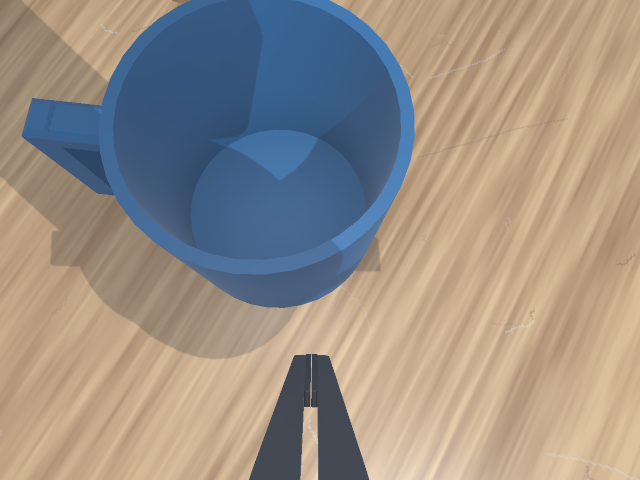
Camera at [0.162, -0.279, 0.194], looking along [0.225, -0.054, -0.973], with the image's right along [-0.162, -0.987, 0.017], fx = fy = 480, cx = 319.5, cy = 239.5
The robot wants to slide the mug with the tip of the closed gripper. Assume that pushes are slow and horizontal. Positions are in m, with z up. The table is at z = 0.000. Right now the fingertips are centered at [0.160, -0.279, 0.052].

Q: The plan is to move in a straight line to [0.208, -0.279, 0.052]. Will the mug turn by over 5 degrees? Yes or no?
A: Yes
